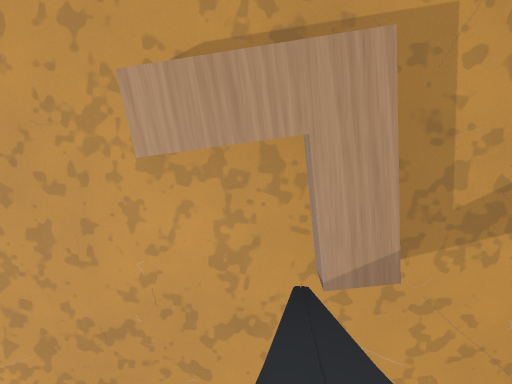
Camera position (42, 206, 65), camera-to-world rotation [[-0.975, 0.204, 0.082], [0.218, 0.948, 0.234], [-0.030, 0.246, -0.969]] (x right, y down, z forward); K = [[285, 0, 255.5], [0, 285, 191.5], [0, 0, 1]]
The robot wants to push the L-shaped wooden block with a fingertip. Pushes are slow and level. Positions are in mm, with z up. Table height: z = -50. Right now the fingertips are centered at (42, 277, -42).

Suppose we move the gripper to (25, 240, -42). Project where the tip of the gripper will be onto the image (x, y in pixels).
(327, 199)

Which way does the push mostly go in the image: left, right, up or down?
up

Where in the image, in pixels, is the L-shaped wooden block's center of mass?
(297, 143)

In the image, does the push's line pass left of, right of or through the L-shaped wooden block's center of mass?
Right of it

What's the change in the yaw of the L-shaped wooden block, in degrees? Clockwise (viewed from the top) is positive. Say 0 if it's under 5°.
-12

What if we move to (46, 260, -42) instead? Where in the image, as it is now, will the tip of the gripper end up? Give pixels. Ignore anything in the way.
(284, 254)
